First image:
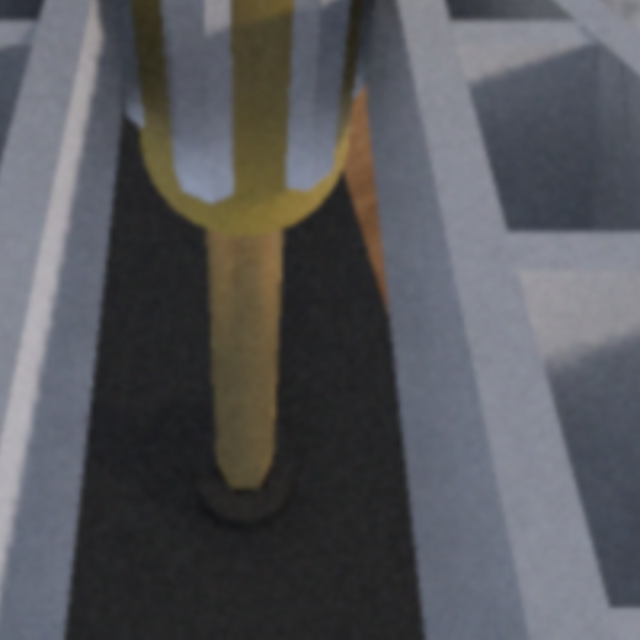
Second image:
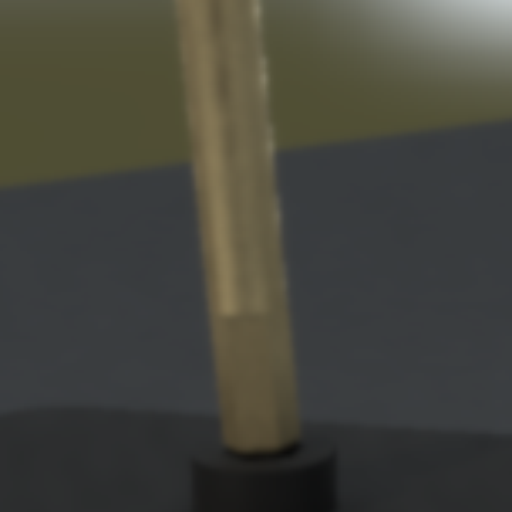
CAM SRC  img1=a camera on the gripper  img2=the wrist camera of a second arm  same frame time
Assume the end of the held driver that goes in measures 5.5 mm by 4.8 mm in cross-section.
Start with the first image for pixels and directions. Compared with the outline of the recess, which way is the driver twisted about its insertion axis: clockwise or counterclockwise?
It's twisted clockwise.
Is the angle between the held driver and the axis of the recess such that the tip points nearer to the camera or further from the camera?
Further
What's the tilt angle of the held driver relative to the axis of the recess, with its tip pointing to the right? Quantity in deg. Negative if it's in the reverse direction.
-1
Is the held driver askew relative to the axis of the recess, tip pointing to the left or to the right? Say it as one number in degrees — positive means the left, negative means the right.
1
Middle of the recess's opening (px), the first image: [244, 463]
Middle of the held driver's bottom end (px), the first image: [244, 462]
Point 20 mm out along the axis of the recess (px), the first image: [241, 393]
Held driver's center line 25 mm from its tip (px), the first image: [244, 394]
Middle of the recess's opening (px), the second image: [263, 448]
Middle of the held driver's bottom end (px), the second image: [262, 444]
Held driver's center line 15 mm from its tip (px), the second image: [241, 236]
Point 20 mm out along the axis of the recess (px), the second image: [253, 169]
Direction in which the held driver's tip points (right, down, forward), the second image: [0.07, 0.97, 0.23]
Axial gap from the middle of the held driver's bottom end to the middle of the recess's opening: 0.3 mm
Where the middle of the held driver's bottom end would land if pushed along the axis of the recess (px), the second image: [263, 448]
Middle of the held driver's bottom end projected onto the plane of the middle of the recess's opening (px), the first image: [244, 463]
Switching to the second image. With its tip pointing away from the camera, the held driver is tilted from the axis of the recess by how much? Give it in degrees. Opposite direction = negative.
-2
